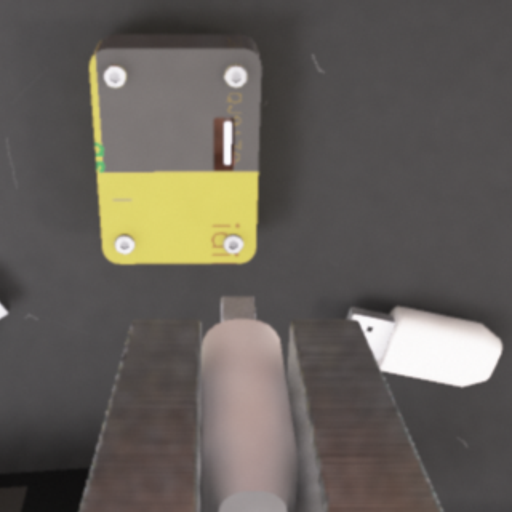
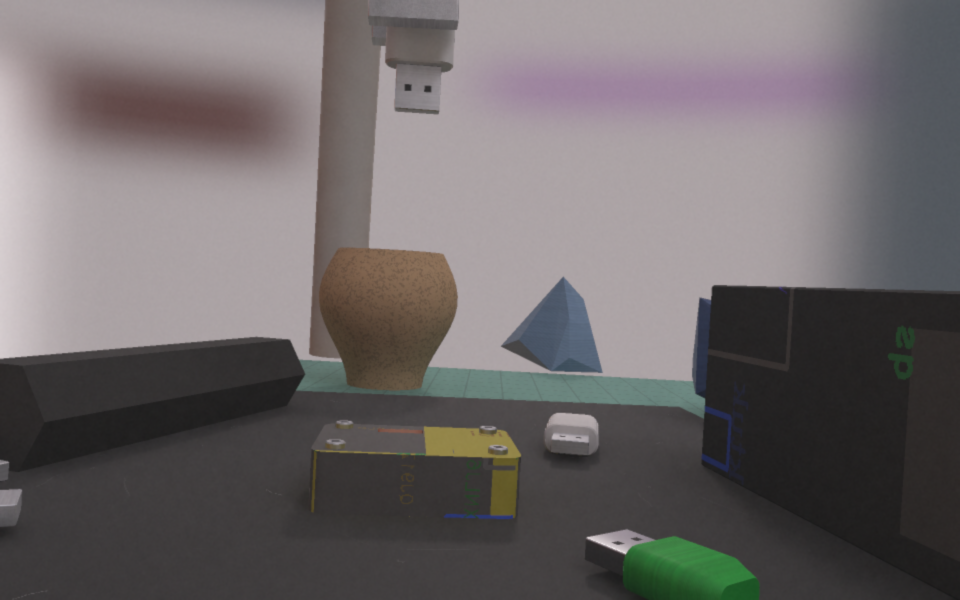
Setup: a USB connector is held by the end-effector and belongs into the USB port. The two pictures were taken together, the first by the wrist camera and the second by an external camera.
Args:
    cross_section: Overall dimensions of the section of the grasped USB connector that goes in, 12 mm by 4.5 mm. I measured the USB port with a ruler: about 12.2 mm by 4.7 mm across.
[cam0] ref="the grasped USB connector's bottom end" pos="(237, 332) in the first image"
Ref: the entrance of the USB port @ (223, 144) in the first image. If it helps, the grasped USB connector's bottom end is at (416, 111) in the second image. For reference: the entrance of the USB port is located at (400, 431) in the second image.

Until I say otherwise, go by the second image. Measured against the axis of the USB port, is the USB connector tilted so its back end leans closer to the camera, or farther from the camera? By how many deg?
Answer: 0°
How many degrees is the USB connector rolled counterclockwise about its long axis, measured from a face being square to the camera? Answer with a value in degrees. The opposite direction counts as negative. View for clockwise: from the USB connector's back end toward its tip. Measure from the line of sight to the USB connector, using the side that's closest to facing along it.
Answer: 0
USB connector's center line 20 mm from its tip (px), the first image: (242, 412)
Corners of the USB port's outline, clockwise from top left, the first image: (213, 117), (234, 117), (233, 171), (213, 171)
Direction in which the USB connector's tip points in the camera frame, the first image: [-0.01, -0.55, 0.84]
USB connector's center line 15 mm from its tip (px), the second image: (419, 55)
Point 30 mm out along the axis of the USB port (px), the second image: (406, 320)
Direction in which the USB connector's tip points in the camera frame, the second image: [-0.05, 1.00, 0.02]
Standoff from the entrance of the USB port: 86.2 mm
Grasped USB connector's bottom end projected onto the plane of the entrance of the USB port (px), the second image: (400, 431)
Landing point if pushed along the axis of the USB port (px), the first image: (223, 144)
